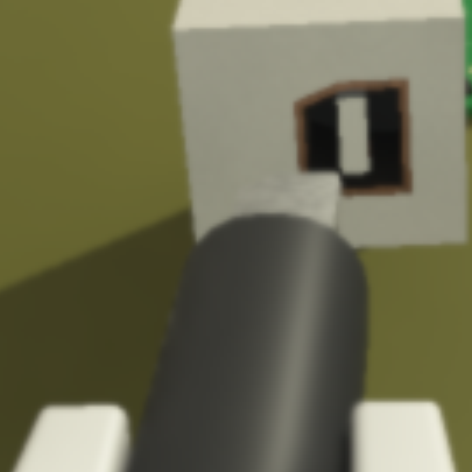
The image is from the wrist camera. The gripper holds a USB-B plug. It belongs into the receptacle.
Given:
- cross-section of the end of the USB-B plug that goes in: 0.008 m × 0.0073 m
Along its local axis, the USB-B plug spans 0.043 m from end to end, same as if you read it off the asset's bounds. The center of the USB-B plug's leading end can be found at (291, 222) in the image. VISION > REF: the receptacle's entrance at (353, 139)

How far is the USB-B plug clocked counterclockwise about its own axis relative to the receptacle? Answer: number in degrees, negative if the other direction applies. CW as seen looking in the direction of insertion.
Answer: -2
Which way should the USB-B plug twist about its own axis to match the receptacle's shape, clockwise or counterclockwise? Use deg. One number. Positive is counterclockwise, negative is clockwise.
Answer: 2
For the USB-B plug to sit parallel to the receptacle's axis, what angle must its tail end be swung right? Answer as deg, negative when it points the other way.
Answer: 3
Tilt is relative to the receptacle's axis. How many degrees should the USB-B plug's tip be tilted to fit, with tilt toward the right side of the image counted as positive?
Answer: -3°
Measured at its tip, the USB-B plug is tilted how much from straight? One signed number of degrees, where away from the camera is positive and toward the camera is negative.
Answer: -2°
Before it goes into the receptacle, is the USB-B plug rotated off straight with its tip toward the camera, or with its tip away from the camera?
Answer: It's rotated with its tip toward the camera.
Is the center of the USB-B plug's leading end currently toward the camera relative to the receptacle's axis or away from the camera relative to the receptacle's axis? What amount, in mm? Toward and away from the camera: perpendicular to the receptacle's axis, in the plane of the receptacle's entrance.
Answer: 0 mm
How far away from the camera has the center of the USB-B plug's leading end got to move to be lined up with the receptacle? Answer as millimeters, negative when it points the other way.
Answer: 0
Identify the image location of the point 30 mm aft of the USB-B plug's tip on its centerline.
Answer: (249, 460)
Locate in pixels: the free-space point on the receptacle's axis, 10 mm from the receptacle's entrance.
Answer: (353, 191)
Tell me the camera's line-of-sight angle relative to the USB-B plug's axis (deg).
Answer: 27°
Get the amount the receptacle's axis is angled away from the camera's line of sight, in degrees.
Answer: 23°
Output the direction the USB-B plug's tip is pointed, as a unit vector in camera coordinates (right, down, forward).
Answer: [0.04, -0.55, 0.83]
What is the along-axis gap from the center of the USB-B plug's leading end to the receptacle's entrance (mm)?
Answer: 15 mm
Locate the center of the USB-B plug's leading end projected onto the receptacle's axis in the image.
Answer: (353, 220)
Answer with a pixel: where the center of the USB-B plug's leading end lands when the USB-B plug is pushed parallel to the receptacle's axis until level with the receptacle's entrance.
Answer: (296, 142)
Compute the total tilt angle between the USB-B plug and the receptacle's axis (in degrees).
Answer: 3°
